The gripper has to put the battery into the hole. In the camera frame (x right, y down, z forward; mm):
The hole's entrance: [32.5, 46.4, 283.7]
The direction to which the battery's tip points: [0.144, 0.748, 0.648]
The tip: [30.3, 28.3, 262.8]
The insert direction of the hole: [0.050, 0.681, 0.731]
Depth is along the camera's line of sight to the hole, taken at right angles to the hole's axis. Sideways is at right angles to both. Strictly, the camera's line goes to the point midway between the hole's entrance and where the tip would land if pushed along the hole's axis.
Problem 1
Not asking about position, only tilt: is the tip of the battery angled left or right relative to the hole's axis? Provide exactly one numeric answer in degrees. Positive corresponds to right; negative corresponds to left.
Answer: 6

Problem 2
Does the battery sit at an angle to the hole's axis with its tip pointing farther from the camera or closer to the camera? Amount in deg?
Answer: Closer, 5°

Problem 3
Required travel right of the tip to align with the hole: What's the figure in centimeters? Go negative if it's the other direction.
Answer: 0.07

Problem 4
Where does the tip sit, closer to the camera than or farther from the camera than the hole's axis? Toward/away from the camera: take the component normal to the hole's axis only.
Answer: Closer
